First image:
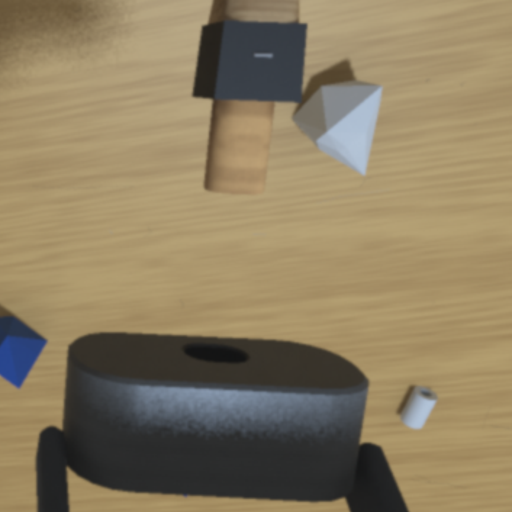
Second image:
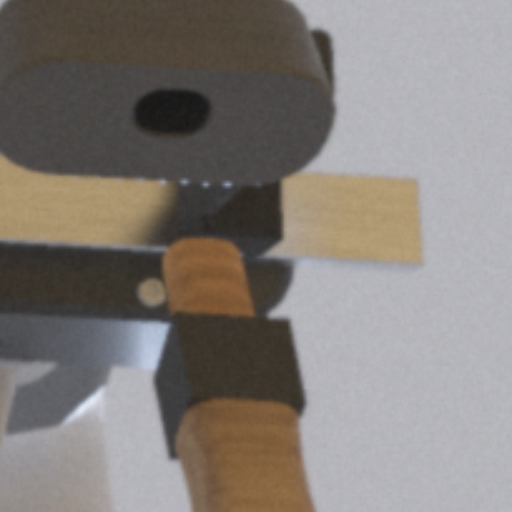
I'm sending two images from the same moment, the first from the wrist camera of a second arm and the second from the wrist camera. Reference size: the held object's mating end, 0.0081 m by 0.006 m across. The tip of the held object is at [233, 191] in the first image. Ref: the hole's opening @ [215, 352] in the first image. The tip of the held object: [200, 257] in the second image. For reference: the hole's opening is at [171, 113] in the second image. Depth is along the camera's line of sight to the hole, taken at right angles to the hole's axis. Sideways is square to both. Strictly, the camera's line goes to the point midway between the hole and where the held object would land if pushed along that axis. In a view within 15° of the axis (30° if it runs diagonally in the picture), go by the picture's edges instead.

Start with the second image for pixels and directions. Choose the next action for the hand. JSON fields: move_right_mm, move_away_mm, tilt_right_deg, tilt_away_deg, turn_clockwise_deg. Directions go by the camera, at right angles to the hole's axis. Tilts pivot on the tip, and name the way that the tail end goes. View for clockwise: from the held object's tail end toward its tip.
{"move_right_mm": 0.0, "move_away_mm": 0.0, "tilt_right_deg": 0, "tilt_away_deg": 0, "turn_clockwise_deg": 0}

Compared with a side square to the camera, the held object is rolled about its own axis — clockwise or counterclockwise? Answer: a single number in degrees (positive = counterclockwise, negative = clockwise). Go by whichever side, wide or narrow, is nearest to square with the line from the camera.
-20
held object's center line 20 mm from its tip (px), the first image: [249, 43]
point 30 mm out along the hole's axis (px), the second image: [209, 300]
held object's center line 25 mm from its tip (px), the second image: [240, 455]
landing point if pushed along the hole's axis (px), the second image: [171, 113]
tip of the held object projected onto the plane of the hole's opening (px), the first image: [215, 352]
